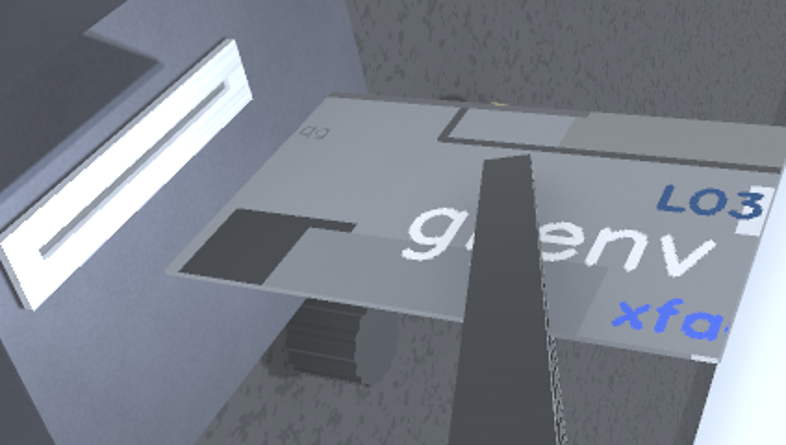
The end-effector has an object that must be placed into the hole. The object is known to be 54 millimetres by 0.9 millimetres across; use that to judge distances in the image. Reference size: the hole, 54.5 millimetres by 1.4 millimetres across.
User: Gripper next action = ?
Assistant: It's lined up and straight, so slide it straight in.
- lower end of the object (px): x=256, y=173
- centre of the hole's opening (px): x=144, y=160
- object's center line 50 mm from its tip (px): x=527, y=204
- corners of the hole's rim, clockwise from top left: x=45, y=246, x=223, y=83, x=225, y=90, x=48, y=253
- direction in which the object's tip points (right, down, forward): [-0.91, -0.10, 0.39]
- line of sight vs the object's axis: 55 degrees
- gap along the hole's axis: 24.2 mm
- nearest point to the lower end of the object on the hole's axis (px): x=256, y=173
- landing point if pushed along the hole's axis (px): x=144, y=160
